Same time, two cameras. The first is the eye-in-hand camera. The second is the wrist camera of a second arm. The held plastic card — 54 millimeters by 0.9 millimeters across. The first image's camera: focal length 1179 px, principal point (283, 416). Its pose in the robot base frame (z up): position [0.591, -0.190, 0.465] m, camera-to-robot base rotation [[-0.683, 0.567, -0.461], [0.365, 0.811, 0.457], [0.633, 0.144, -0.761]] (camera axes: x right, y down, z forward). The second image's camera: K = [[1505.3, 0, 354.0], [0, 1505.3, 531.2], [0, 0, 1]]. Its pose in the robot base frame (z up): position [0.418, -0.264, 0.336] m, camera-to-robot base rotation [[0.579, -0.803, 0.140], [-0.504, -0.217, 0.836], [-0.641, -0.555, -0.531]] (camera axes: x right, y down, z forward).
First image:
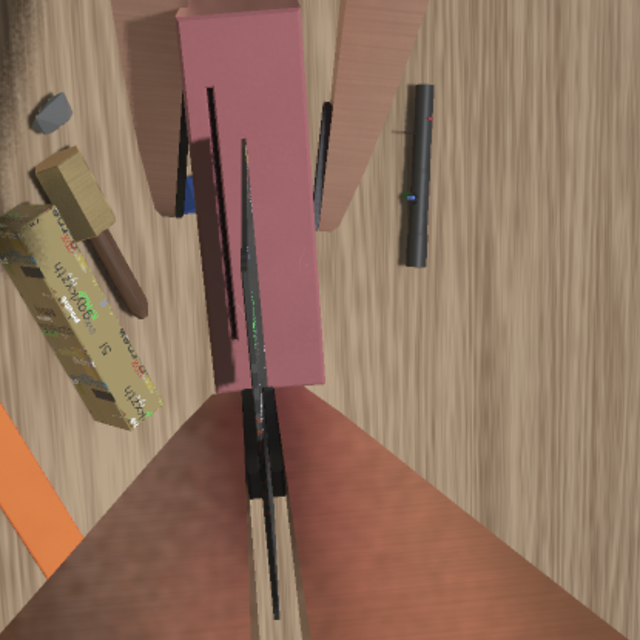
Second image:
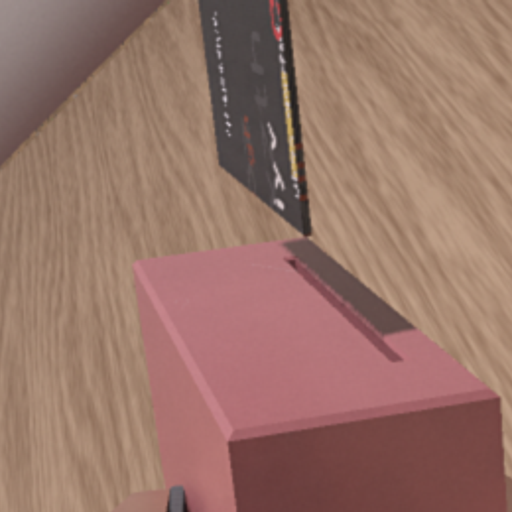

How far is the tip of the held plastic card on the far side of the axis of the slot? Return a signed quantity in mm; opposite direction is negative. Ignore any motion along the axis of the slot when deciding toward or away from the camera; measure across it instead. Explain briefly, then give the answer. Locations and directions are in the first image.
The first image: tip at (255, 270), slot at (222, 219)
The second image: tip at (259, 196), slot at (337, 301)
Let g be the gap along the axis, d the offset away from the first image's camera, and s the offset to the right in the first image
s ≈ 7.1 mm
In the first image it looks 9.7 mm out along the axis: 0.26 g + 0.96 d - 0.05 s = 9.7
In the second image it looks 12.6 mm out along the axis: 0.97 g + 0.23 d - 0.02 s = 12.6
Solving: g = 11.4 mm, d = 7.4 mm
Final answer: 7.4

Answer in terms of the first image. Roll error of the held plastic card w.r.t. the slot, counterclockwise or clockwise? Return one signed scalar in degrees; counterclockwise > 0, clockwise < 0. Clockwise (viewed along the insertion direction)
0

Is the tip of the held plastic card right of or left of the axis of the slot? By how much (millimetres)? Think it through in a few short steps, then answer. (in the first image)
Tip at (255, 270), slot at (222, 219)
Gap along the axis ≈ 11.4 mm
Pushed straight in, it lands at (255, 254)
Its miss has a component of 33.5 px right
Scale that way ≈ 4.72 px/mm
Offset = 33.5 / 4.72 = 7.1 mm
Final answer: 7.1 mm right

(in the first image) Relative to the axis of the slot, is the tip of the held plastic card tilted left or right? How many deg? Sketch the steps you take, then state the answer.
Tip at (255, 270)
50 mm back along its center line: (258, 361)
If it were straight, that would be at (257, 361)
The difference has a component of 0.9 px right
At about 6.02 px/mm, that's 0.9 / 6.02 = 0.1 mm
Its tail end leans asin(0.1 / 50) = 0° that way
Final answer: 0 degrees
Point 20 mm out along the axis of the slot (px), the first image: (220, 246)
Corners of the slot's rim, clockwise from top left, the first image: (206, 93), (212, 93), (236, 335), (231, 335)
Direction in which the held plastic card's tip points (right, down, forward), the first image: [-0.03, -0.41, 0.91]
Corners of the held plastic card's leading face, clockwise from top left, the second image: (220, 168), (227, 167), (309, 234), (300, 235)
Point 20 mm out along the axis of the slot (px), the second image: (319, 120)
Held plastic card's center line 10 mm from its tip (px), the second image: (248, 107)
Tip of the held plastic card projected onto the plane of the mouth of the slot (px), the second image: (270, 294)
